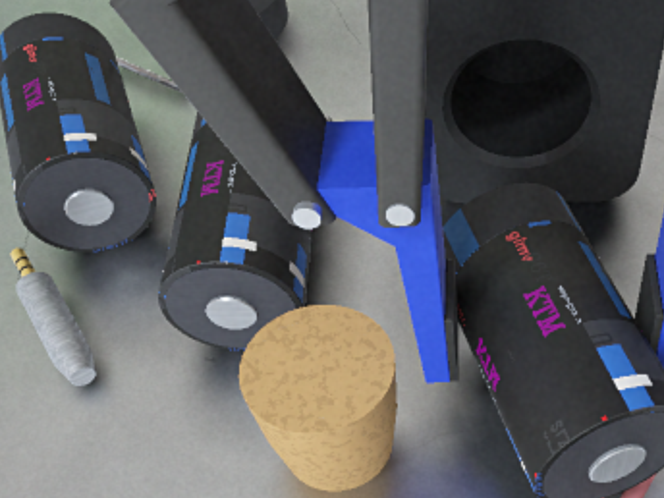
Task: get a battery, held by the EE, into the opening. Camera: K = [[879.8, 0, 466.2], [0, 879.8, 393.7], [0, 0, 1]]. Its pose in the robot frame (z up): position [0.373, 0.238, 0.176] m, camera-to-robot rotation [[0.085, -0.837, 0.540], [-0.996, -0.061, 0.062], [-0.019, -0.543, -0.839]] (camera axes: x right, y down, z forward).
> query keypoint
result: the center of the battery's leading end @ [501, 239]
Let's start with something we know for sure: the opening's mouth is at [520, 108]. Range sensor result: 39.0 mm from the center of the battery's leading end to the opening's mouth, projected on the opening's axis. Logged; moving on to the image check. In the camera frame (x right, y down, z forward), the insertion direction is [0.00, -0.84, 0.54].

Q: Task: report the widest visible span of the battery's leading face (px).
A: 146
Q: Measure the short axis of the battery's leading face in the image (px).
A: 94
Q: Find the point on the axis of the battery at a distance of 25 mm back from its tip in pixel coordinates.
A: [543, 320]
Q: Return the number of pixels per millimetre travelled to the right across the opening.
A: 4.1
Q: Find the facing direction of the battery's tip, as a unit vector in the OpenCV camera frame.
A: [-0.33, -0.78, 0.53]
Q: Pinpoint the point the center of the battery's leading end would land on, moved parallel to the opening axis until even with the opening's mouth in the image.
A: [498, 123]
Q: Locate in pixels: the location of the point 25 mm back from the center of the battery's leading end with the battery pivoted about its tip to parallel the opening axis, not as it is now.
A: [503, 327]
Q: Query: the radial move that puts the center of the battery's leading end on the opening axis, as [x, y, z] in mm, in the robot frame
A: [0.5, -5.5, 4.5]
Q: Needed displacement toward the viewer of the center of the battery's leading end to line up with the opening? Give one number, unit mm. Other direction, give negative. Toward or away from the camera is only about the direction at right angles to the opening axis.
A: +4
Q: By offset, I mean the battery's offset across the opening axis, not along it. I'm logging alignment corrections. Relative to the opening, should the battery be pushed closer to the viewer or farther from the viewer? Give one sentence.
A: It should be pushed closer to the viewer.
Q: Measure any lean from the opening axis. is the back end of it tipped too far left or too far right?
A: right
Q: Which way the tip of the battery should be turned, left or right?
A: It should be turned to the right.
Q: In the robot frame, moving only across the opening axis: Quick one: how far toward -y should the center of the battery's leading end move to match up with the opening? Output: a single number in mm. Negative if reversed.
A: +5
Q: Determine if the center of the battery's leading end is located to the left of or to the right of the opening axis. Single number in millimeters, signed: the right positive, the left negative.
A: -6
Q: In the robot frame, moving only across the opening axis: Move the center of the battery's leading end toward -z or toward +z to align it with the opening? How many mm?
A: 5 mm +z
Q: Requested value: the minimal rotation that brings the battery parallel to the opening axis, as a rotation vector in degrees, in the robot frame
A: [0, -1, -20]
